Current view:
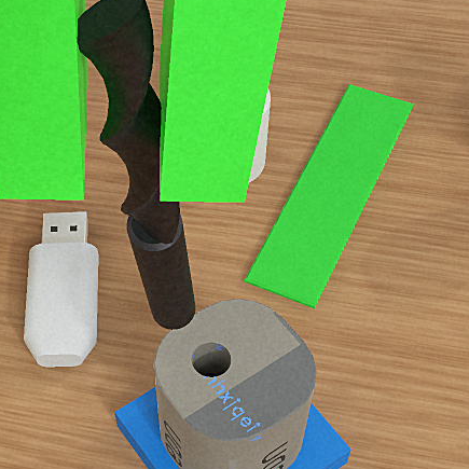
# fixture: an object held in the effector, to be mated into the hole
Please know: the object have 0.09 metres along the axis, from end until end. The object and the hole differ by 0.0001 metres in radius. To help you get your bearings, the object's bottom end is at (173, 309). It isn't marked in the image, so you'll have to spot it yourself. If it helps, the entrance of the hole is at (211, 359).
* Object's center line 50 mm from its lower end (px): (147, 195)
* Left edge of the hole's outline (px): (191, 359)
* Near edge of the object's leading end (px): (174, 326)
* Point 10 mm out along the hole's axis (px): (211, 335)
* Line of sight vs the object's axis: 18°
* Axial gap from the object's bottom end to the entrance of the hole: 28.3 mm
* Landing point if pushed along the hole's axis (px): (177, 380)
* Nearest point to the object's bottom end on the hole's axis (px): (212, 286)
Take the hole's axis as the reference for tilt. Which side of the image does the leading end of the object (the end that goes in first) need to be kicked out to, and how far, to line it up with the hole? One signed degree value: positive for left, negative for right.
3°
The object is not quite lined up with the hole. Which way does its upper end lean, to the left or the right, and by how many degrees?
To the left, 3°
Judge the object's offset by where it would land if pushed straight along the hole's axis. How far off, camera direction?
4.9 mm too close to the camera.
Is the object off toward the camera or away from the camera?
toward the camera
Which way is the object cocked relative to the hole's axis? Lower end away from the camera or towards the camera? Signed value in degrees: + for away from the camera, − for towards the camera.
14
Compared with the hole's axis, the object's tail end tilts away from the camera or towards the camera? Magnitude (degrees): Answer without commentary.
Towards, 14°
